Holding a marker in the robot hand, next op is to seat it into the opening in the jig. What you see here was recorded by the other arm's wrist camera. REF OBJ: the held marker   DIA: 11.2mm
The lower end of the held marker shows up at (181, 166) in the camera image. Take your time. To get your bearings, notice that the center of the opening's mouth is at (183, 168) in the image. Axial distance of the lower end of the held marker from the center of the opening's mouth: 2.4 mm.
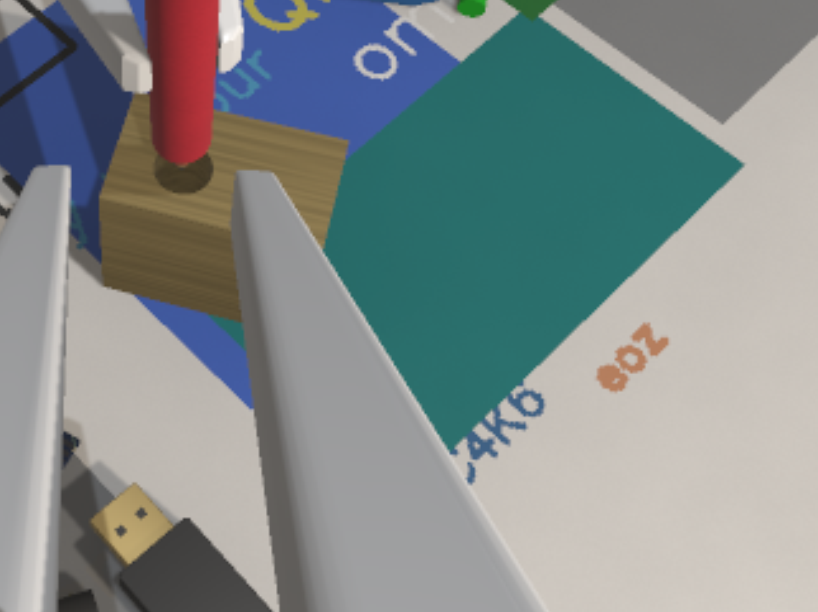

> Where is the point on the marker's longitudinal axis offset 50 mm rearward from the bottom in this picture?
(181, 59)
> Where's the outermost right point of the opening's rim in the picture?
(213, 170)
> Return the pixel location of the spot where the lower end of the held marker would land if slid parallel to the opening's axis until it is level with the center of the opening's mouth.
(181, 173)
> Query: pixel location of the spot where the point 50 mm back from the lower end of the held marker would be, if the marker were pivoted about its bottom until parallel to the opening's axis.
(189, 12)
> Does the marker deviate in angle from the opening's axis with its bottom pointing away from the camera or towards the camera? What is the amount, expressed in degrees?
away, 10.4°
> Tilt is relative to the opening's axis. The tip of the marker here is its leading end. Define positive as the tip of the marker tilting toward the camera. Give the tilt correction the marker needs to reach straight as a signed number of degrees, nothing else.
10.4
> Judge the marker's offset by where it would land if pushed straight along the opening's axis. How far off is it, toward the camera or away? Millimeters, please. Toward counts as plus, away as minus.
+1 mm
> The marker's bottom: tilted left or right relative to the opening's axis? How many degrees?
right, 0.9°
